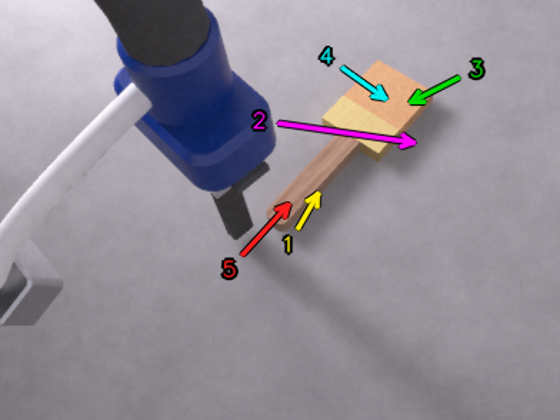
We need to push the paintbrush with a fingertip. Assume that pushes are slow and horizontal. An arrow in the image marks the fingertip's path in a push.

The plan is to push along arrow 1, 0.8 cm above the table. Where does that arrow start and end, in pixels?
From (298, 228) to (317, 194)

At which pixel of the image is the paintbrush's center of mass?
(356, 133)

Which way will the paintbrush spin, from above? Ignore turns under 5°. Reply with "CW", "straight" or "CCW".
straight
